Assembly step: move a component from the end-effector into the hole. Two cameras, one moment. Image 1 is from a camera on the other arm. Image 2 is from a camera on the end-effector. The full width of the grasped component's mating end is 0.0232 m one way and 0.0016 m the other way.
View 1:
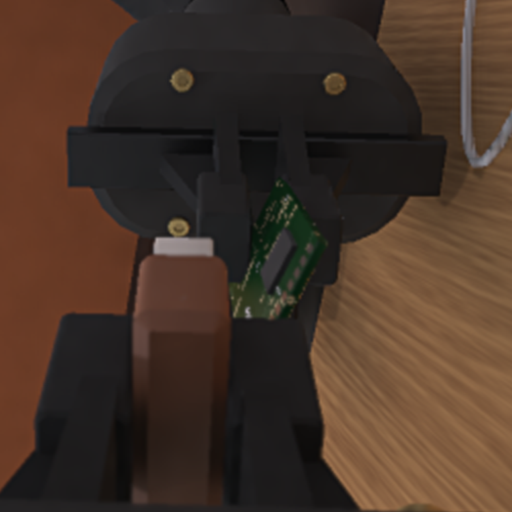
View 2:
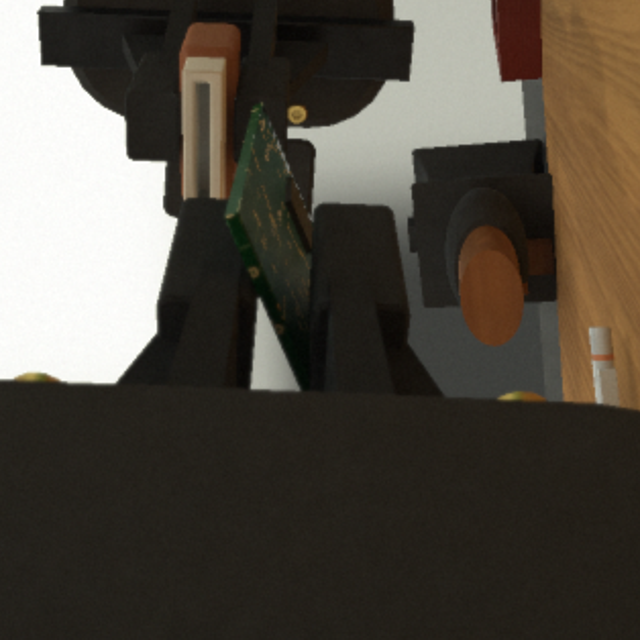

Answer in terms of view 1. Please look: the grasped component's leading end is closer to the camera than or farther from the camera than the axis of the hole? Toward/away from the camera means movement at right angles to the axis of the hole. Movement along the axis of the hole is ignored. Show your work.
Leading end at (285, 313), hole at (181, 336)
Gap along the axis ≈ 12.0 mm
Pushed straight in, it lands at (293, 355)
Its miss has a component of 26.8 px farther from the camera
Scale that way ≈ 6.54 px/mm
Offset = 26.8 / 6.54 = 4.1 mm
Answer: Farther
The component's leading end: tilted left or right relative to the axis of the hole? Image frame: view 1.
Right
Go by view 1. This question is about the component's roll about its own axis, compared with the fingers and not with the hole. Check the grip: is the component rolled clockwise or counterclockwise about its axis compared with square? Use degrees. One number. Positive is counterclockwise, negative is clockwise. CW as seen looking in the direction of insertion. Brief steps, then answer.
Across its leading end, its midline runs from (249, 381) to (323, 241)
Square in the fingers, that would run from (281, 388) to (289, 233)
So it's rolled about 24° counterclockwise
Answer: 24
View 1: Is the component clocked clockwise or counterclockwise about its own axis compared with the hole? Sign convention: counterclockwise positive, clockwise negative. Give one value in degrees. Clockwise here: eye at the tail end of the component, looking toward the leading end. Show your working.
Across its leading end, its midline runs from (249, 381) to (323, 241)
Matched to the hole, that would run from (281, 388) to (289, 233)
So it's rolled about 24° counterclockwise
Answer: 24
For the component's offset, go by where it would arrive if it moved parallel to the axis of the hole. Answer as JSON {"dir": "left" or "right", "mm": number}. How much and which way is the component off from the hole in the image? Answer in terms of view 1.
{"dir": "right", "mm": 14.5}
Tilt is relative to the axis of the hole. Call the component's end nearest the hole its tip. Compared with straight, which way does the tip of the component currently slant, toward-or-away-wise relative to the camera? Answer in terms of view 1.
Toward the camera
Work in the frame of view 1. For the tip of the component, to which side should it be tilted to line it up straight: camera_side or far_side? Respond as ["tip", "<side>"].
["tip", "far_side"]
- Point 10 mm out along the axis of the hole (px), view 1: (182, 301)
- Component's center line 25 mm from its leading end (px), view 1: (270, 271)
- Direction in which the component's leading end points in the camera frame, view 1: [-0.01, 0.26, -0.97]
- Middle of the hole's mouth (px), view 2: (202, 146)
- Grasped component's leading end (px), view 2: (284, 167)
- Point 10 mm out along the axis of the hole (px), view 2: (196, 171)
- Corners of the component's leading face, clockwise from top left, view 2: (253, 105), (262, 102), (314, 227), (305, 230)
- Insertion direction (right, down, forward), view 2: [0.01, -0.43, 0.90]
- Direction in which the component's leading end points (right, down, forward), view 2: [0.01, -0.24, 0.97]
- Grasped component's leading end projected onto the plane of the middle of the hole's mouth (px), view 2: (285, 137)
